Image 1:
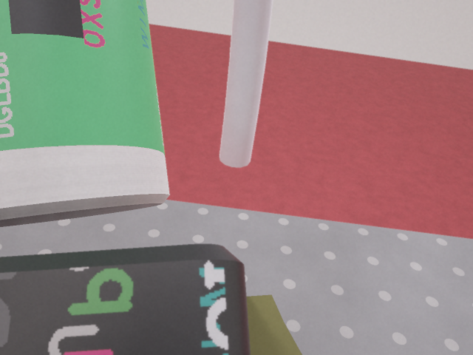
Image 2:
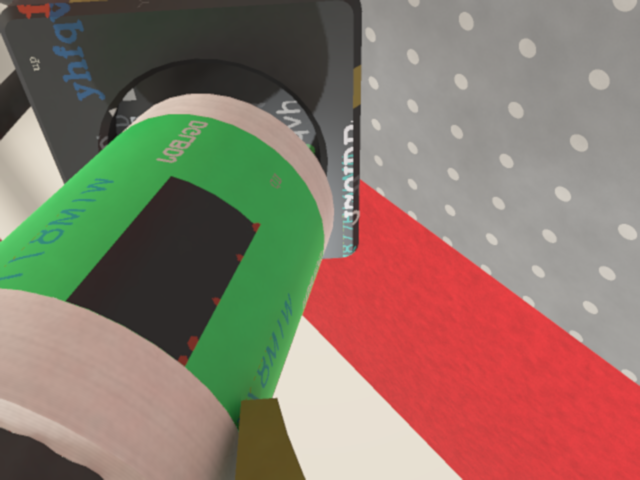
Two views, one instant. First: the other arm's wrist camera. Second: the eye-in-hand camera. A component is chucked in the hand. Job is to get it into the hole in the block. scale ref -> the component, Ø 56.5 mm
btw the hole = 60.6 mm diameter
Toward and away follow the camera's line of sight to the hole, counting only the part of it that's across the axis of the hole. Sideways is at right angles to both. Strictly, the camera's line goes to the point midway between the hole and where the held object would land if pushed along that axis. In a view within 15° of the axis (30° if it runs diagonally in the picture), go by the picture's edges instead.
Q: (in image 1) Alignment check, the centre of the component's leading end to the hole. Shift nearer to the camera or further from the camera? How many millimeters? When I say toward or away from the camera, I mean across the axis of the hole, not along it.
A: nearer, 6.6 mm
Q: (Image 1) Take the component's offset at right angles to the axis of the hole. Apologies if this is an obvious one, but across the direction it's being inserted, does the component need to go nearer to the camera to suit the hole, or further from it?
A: nearer
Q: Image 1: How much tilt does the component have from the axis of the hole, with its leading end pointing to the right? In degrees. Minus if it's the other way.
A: 10.2
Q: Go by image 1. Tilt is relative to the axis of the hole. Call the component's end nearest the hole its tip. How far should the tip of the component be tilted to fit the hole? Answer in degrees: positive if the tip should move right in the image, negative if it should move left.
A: -10.2°
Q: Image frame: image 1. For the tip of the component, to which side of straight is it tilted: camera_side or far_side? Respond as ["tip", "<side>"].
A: ["tip", "far_side"]
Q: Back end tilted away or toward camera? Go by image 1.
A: toward
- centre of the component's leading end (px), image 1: x=57, y=217
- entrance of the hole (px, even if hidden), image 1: x=55, y=293
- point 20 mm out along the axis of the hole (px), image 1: x=63, y=206
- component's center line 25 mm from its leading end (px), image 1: x=47, y=119
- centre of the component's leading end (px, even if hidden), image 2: x=227, y=195
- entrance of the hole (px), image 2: x=215, y=166
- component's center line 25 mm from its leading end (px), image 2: x=187, y=256
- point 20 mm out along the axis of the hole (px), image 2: x=208, y=210
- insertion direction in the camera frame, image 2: [-0.05, -0.66, 0.75]
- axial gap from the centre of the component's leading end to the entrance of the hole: 18.9 mm
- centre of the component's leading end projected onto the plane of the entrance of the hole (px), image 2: x=232, y=154
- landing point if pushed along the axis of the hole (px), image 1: x=49, y=296
